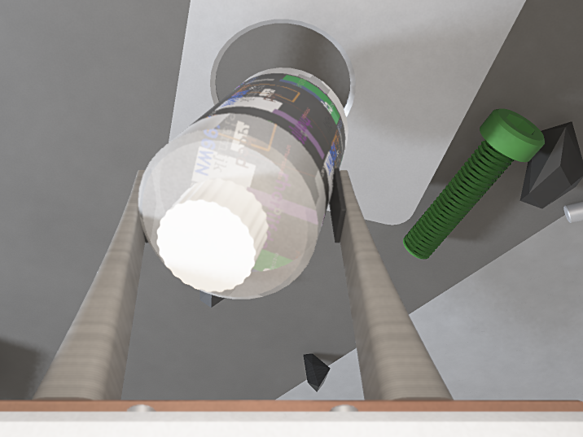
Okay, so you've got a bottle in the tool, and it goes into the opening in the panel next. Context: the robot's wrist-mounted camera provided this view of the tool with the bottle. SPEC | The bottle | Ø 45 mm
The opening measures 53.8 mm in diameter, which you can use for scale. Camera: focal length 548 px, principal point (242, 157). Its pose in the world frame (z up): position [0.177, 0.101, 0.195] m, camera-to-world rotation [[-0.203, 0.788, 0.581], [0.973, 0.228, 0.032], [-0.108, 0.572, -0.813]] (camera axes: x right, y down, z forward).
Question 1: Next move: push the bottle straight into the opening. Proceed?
Not yet. Swing the bottle's tail end 10 degrees right and 14 degrees away from the camera, pivoting on its leading end. Then slide it straight in.
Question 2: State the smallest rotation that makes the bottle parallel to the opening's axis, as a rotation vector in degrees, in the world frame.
[-12, 12, 0]
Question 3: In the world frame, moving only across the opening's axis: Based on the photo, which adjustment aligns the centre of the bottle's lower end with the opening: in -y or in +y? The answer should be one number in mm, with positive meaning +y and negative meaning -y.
-3.1
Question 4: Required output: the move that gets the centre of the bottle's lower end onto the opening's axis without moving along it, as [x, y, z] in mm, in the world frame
[-1.7, -3.1, 0.0]
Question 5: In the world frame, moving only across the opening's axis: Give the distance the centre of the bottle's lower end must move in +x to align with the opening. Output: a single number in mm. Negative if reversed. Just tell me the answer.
-1.7
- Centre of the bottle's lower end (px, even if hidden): (285, 128)
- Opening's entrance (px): (281, 88)
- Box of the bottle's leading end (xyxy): [231, 72, 342, 180]
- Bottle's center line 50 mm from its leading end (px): (249, 180)
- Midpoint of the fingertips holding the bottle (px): (242, 184)
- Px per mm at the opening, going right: 2.5
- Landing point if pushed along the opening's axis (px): (288, 94)
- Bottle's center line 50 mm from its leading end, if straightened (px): (277, 220)
